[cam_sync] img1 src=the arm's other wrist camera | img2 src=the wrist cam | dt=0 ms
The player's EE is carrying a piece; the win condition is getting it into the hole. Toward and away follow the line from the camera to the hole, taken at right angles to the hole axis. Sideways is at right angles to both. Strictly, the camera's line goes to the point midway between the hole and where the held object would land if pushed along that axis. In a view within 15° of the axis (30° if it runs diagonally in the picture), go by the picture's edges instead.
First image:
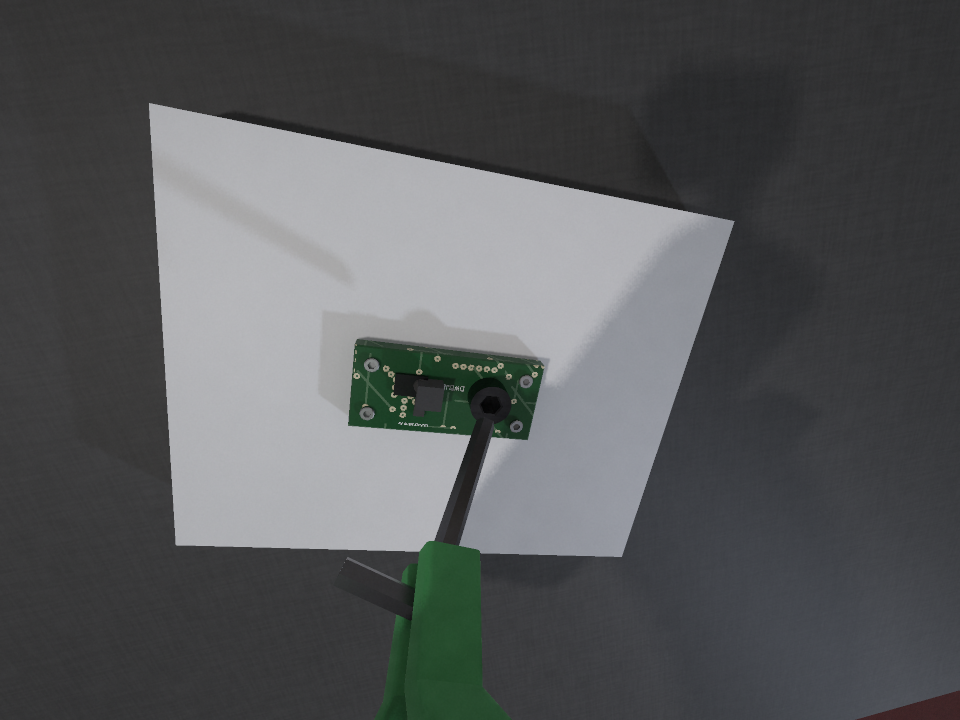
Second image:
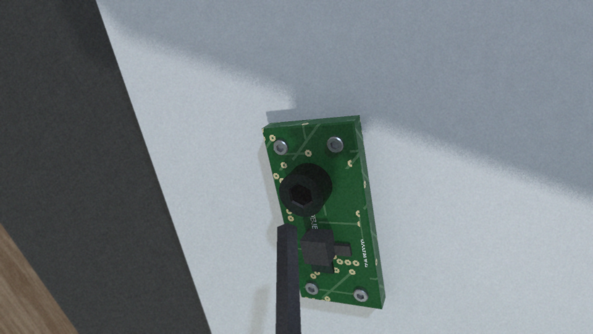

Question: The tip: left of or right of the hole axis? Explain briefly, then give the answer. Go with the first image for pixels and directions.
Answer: Tip at (485, 423), hole at (491, 406)
Gap along the axis ≈ 11.0 mm
Pushed straight in, it lands at (479, 406)
Its miss has a component of 10.5 px left
Scale that way ≈ 3.3 px/mm
Offset = 10.5 / 3.3 = 3.2 mm
Final answer: Left
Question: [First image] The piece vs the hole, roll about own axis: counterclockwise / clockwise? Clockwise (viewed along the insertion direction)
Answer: Clockwise
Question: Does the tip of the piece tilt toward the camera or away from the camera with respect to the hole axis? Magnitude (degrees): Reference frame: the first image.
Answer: Toward, 11°
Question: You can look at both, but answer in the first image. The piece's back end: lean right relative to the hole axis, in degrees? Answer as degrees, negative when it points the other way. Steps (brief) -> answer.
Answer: Tip at (485, 423)
30 mm back along its center line: (455, 516)
If it were straight, that would be at (507, 488)
The difference has a component of 61.1 px left
At about 4.58 px/mm, that's 61.1 / 4.58 = 13.3 mm
Its back end leans asin(13.3 / 30) = 26° that way, so its tip points right
Final answer: -26
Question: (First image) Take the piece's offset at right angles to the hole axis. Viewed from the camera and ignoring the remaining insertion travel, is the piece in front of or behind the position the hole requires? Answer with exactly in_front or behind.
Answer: in_front
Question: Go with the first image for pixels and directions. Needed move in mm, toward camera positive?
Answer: -1.2 mm
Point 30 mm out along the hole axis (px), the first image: (512, 460)
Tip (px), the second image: (287, 229)
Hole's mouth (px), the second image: (300, 196)
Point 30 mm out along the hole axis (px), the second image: (241, 266)
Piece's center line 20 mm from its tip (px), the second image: (288, 306)
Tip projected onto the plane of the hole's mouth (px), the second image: (304, 207)
